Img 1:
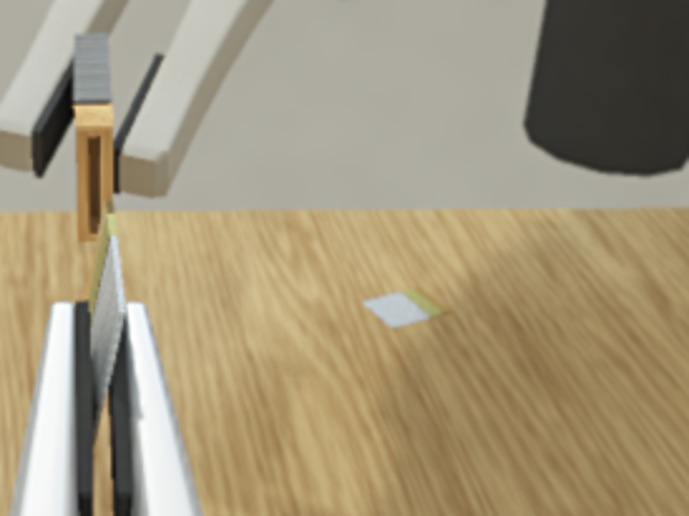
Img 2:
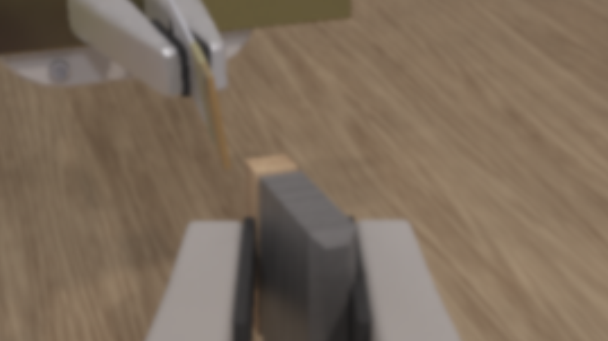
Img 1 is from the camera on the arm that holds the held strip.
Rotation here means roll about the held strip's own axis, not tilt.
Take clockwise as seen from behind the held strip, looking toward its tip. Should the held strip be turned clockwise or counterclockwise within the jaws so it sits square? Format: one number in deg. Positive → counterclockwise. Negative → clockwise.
10.3
